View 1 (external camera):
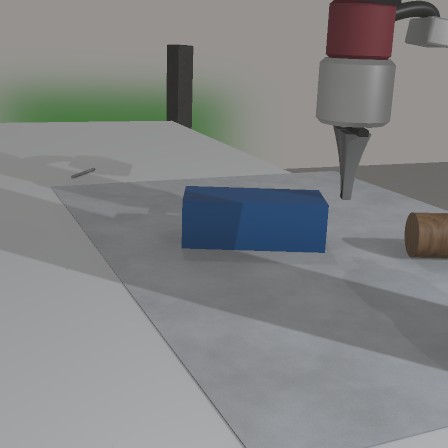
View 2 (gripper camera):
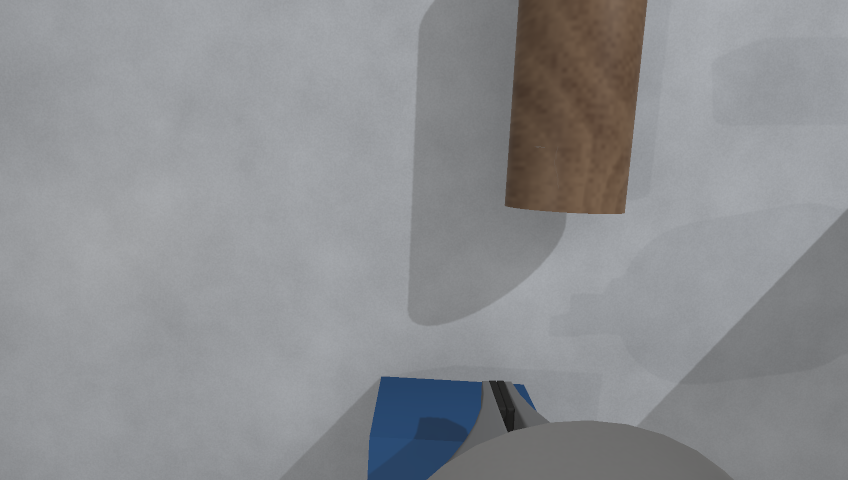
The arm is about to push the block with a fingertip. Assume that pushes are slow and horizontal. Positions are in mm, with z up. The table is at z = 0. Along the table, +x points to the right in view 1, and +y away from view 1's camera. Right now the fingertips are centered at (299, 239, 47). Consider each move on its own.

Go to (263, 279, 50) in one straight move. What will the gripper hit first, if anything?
Nothing

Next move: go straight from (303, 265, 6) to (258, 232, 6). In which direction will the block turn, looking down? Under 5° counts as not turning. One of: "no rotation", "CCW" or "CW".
CW

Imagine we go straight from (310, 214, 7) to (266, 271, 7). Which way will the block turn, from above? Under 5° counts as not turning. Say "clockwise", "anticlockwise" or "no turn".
anticlockwise
